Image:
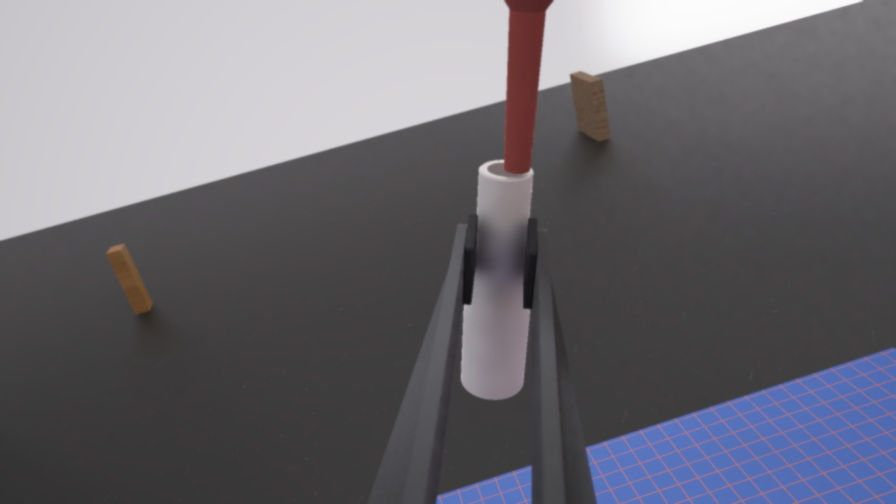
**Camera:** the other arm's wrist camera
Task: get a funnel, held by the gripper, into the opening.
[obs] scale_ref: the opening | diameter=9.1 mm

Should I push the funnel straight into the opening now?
Not yet. Move the funnel 2 mm left and 3 mm away from the camera. Then guide it straight in.
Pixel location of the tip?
(516, 169)
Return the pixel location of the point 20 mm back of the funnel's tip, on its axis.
(522, 82)
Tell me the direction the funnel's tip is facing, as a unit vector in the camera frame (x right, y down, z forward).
[-0.02, 0.88, 0.48]
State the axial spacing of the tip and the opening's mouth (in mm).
1
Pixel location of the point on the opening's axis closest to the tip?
(506, 164)
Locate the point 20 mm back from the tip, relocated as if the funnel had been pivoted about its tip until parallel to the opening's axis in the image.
(523, 82)
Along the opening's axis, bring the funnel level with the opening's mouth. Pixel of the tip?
(516, 174)
